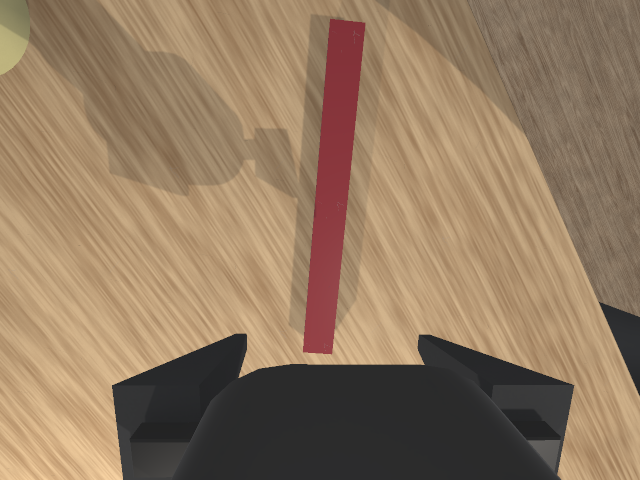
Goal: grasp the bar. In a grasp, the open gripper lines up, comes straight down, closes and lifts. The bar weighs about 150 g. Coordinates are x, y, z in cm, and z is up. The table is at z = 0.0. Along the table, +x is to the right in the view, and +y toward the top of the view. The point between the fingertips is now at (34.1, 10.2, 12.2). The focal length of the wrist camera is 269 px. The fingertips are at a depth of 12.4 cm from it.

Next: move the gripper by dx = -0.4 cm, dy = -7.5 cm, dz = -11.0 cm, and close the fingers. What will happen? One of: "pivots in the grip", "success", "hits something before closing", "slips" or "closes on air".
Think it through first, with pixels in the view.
Open fingertips: (276, 353) and (363, 353)
Their height above the table: 1.2 cm
Way in: clear.
Between the pads: nothing. They close 0.4 cm to the side of it.
Answer: closes on air
